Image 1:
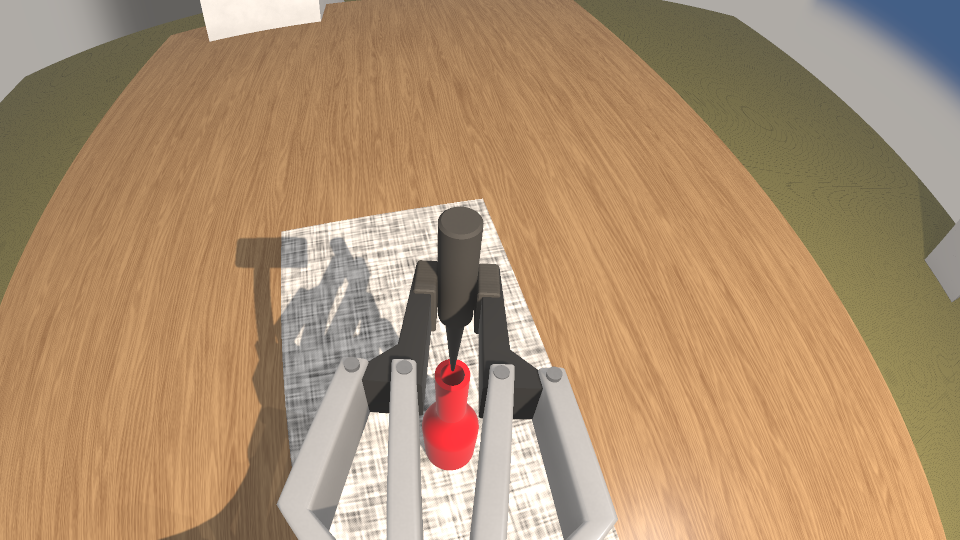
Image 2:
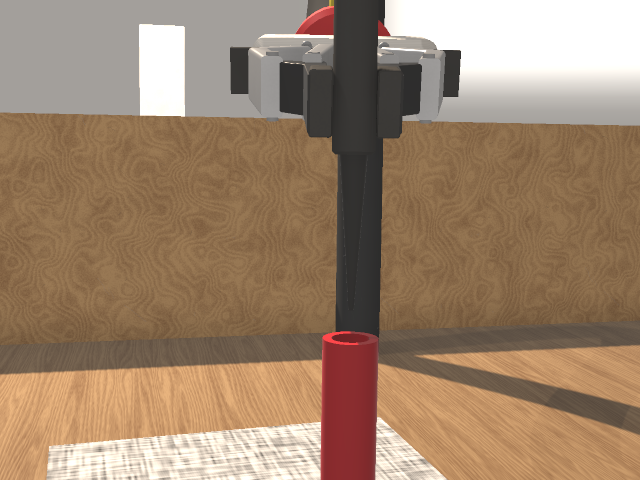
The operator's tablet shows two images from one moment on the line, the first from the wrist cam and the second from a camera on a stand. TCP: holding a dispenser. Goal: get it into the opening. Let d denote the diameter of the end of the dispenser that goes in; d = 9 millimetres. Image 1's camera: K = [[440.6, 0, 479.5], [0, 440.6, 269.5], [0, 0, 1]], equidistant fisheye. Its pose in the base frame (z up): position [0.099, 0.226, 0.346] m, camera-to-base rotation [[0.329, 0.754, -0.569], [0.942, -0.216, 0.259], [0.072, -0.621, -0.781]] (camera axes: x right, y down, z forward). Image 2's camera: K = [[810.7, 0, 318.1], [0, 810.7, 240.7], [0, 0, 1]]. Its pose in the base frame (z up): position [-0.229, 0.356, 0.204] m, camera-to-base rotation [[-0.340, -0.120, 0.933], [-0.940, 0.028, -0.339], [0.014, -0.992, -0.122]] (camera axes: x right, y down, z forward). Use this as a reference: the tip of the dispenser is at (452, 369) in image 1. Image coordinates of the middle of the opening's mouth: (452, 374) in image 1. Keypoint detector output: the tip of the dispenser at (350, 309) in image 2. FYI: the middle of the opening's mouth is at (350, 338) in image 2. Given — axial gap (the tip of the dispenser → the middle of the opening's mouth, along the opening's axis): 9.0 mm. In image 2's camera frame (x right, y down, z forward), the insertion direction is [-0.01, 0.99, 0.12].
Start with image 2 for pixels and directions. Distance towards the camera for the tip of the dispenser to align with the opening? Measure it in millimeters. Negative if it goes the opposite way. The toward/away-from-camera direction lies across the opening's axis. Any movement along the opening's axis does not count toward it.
+1.5
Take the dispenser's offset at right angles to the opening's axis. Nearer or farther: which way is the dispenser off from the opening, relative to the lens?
Farther
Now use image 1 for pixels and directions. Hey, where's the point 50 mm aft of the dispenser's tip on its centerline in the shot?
(455, 315)
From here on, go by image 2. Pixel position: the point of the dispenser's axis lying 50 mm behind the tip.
(353, 155)
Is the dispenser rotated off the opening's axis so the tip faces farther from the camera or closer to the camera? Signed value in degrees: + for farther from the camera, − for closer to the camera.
0.0
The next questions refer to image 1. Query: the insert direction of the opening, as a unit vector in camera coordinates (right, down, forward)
[-0.07, 0.62, 0.78]
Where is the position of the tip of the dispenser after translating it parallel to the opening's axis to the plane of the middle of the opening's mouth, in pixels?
(452, 377)
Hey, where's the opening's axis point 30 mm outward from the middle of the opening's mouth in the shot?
(453, 346)
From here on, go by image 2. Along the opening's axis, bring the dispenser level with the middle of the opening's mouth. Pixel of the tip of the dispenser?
(350, 336)
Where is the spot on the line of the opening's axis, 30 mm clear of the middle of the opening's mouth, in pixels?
(352, 246)
